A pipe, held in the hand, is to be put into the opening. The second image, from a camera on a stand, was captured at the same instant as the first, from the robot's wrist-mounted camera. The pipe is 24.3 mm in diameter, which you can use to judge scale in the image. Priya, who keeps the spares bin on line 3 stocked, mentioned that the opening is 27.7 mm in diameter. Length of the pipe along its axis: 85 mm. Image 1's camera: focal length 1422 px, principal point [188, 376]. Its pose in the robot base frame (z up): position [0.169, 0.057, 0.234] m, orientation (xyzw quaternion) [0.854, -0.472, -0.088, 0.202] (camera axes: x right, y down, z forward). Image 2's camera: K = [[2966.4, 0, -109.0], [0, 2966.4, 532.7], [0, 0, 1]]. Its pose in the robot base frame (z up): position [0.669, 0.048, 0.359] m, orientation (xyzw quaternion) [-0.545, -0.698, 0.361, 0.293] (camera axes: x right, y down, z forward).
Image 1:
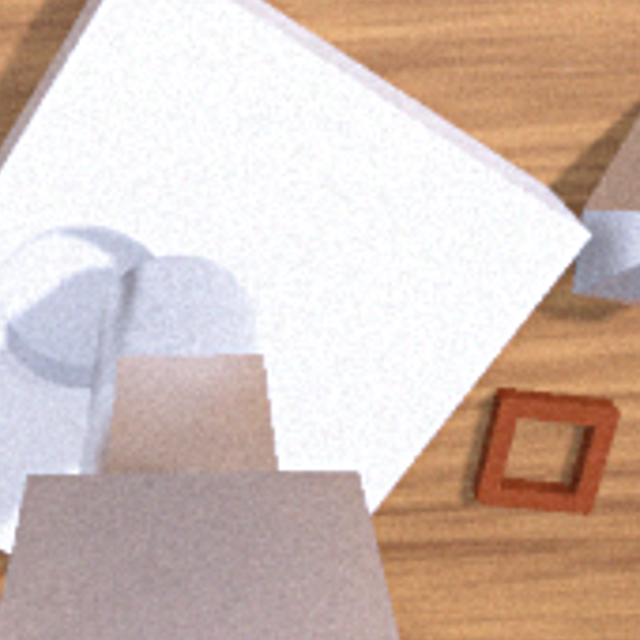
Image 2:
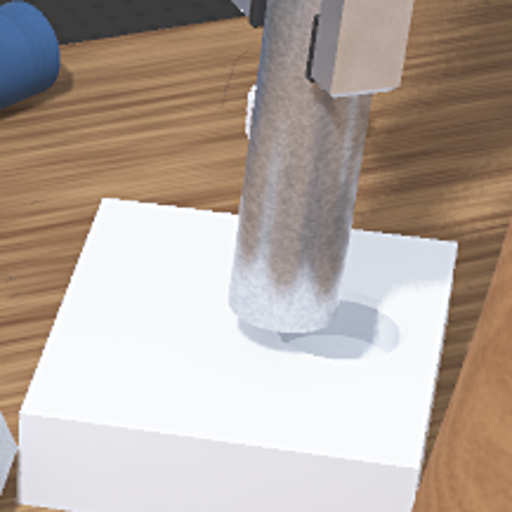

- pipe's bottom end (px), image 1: [178, 327]
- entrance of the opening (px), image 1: [82, 315]
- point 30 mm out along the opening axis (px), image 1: [76, 398]
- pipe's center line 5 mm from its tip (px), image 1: [178, 340]
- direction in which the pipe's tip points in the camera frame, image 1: [0.00, -0.42, 0.91]
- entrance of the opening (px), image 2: [338, 324]
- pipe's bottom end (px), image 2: [282, 304]
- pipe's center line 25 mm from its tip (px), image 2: [297, 203]
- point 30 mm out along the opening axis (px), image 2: [352, 204]
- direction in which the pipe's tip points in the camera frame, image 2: [-0.05, 0.82, 0.56]
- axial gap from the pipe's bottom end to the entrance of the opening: 8.3 mm
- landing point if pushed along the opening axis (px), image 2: [279, 337]
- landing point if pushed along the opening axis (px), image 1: [176, 307]
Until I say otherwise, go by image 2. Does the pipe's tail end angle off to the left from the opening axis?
no
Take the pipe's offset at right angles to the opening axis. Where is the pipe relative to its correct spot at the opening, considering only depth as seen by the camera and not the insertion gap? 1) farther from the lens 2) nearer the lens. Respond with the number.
2
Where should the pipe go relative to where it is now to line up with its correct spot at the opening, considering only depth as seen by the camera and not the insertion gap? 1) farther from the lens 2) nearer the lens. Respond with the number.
1
